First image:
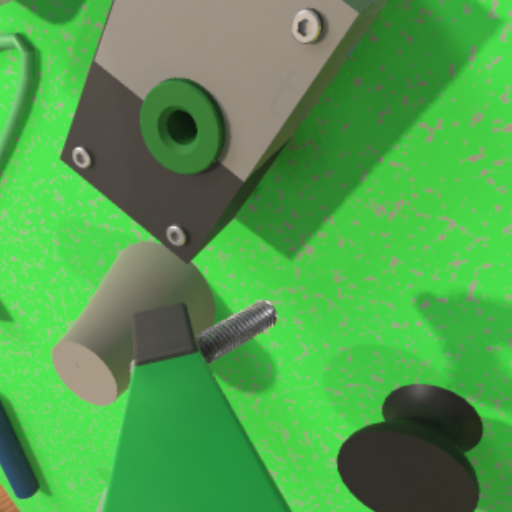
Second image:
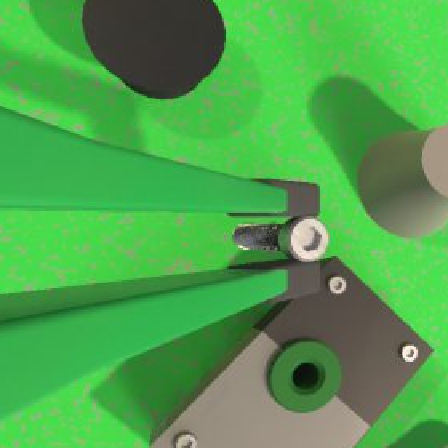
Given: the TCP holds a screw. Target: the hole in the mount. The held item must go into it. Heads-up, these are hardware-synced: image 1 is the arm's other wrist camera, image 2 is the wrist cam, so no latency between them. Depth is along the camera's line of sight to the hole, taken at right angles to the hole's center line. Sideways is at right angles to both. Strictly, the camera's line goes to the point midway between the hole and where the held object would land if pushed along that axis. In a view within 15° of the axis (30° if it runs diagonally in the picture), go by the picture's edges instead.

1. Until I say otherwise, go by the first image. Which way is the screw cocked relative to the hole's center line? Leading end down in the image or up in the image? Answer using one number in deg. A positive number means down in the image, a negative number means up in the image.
16
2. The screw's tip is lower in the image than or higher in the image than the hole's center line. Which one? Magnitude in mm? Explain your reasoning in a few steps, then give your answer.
Leading end at (267, 312), hole at (178, 130)
Gap along the axis ≈ 7.9 mm
Pushed straight in, it lands at (284, 291)
Its miss has a component of 188.7 px down in the image
Scale that way ≈ 5.07 px/mm
Offset = 188.7 / 5.07 = 37.2 mm
=> Lower, 37.2 mm
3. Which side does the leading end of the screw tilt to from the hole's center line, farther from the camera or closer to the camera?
Closer
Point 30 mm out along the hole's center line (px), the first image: (84, 201)
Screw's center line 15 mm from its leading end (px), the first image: (210, 345)
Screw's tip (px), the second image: (243, 235)
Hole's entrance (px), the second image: (306, 376)
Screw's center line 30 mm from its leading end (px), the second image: (307, 238)
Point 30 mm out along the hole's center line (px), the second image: (332, 393)
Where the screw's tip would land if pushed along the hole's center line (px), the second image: (240, 238)
